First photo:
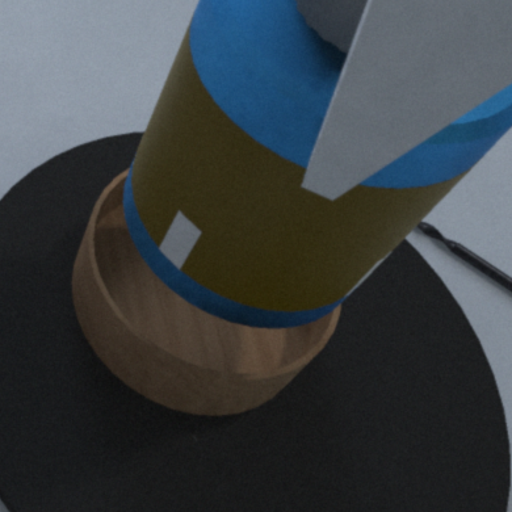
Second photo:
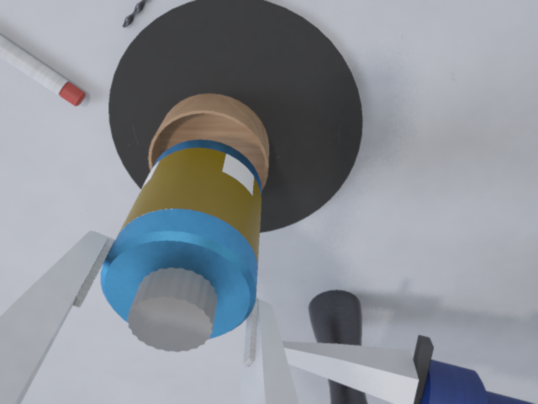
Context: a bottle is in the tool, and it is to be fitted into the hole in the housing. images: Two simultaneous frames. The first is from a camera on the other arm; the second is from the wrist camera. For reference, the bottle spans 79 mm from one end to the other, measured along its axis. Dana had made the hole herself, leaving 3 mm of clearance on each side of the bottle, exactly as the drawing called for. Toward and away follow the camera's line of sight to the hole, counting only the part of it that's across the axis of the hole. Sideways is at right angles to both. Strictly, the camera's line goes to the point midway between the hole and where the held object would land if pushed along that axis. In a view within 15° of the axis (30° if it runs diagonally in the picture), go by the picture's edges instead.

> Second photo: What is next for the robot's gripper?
It's lined up and straight, so slide it straight in.
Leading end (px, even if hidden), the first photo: (236, 222)
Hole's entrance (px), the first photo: (212, 256)
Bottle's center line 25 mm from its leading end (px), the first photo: (277, 158)
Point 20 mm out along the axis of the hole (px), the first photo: (239, 212)
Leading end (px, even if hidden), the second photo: (206, 187)
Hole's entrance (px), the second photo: (208, 167)
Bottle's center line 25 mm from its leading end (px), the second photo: (198, 219)
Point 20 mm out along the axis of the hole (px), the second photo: (202, 188)
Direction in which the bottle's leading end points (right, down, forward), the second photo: [0.01, -0.56, 0.83]
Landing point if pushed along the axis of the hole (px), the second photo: (212, 168)
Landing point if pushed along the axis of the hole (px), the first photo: (211, 262)

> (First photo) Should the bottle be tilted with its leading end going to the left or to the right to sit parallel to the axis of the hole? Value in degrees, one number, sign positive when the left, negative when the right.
0
